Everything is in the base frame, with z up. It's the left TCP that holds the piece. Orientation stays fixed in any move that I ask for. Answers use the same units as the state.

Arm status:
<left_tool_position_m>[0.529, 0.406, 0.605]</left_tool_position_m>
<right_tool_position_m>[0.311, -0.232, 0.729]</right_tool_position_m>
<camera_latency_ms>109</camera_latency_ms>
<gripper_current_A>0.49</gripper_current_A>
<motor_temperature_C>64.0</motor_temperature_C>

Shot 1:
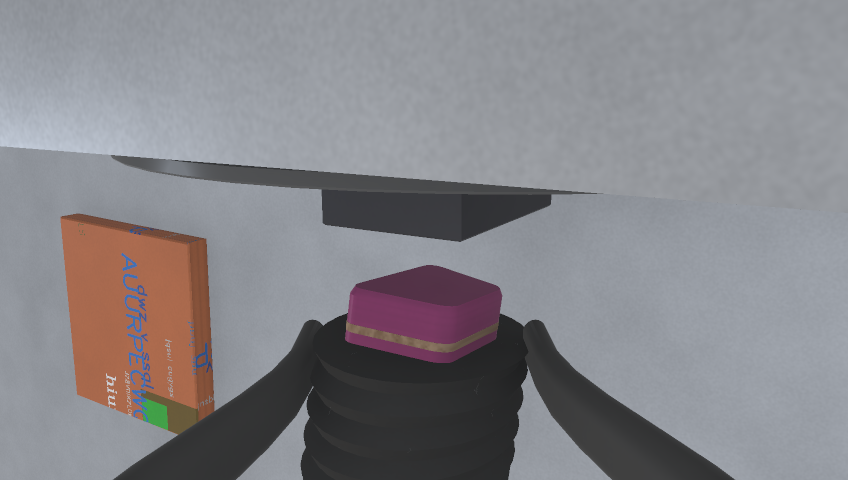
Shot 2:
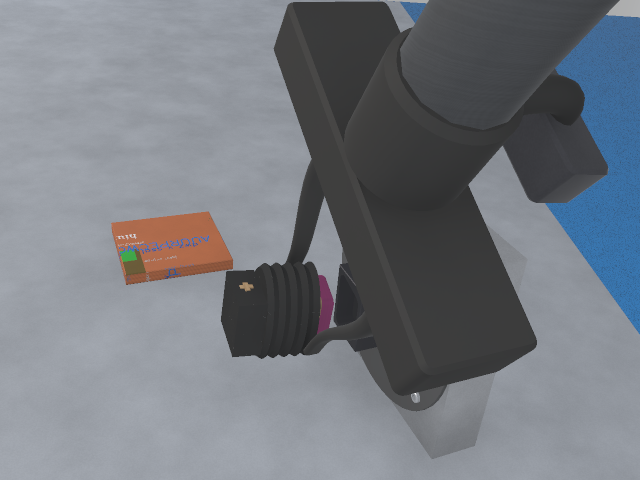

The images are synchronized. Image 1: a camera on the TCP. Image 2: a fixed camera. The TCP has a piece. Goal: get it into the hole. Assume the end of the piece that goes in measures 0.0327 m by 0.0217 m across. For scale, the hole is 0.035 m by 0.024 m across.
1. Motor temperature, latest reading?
64.0 C
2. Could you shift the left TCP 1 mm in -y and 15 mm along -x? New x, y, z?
[0.514, 0.405, 0.605]
